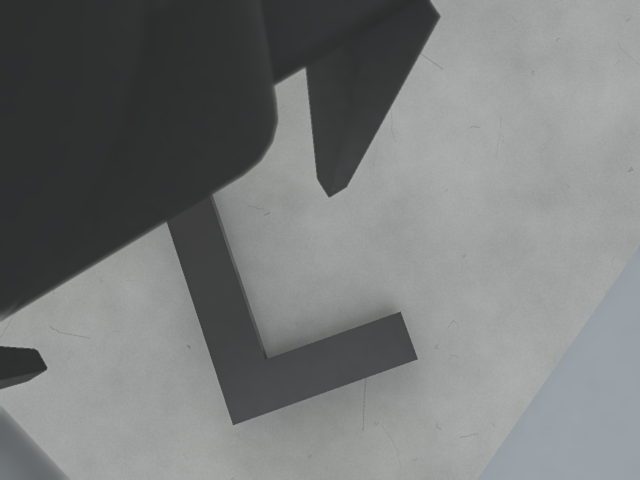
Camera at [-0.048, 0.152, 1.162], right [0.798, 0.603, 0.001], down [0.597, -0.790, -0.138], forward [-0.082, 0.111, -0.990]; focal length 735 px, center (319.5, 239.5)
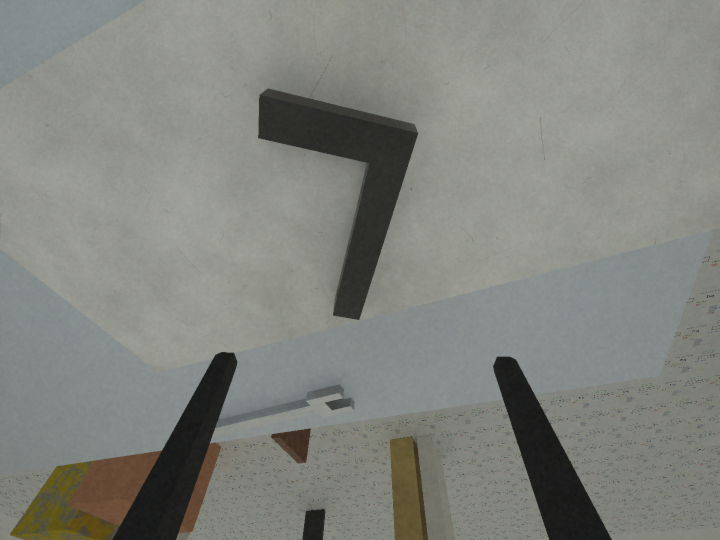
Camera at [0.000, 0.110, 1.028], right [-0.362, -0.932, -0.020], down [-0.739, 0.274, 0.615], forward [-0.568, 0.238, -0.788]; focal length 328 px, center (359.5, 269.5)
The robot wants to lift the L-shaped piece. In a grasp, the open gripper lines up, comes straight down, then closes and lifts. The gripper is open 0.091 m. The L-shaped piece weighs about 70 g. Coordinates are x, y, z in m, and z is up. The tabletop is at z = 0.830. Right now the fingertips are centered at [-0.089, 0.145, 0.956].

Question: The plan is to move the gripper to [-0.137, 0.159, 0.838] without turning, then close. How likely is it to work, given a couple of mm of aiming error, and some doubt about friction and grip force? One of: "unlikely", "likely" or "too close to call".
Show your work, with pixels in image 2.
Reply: Open fingertips: [308, 265] and [433, 267]
Their height above the table: 0.008 m
Way in: clear.
The fingers overlap it by 0.010 m from their tips.
Width at the pads: 0.021 m
Once gripped, the pads press on it about 5° from head-on.
Weight: about 70 g
Center of mass: [355, 207], 0.048 m horizontally from the middle of where it's gripped
The pads can hold that.
Answer: likely

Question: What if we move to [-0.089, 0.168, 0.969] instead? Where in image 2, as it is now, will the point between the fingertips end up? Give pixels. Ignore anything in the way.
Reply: [298, 403]

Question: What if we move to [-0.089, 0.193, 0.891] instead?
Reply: [282, 278]
